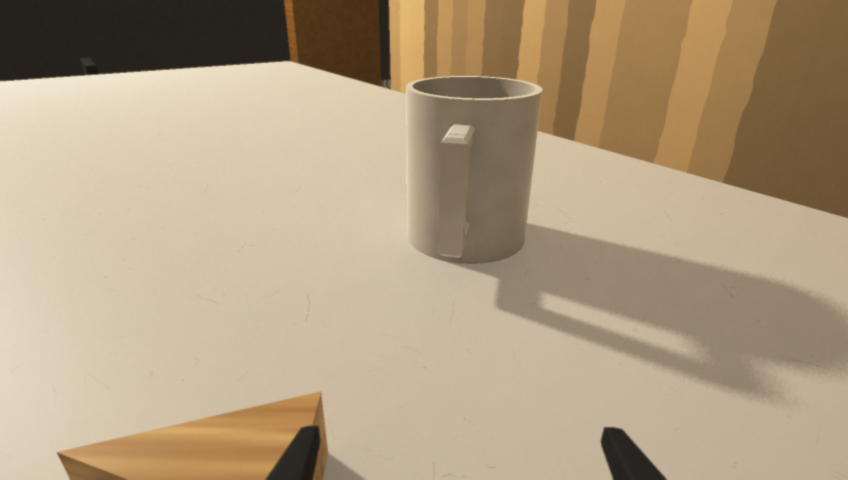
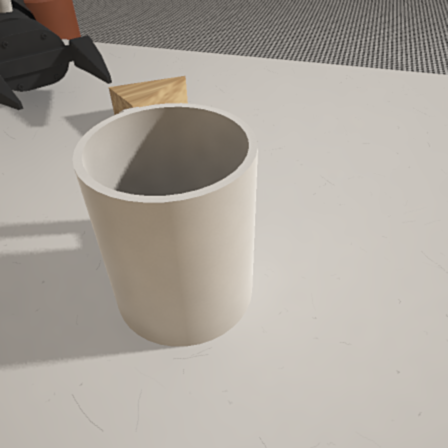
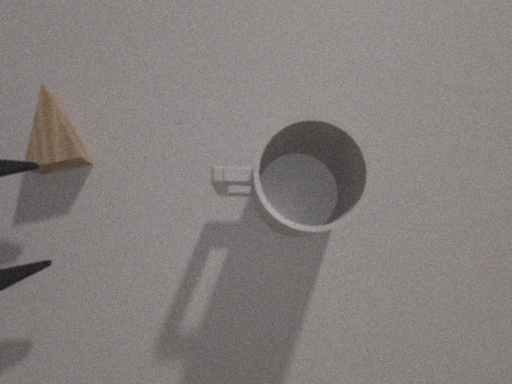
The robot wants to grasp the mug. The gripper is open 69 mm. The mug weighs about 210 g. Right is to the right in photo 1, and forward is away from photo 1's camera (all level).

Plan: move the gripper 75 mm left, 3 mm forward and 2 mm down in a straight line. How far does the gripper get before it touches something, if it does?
All the way
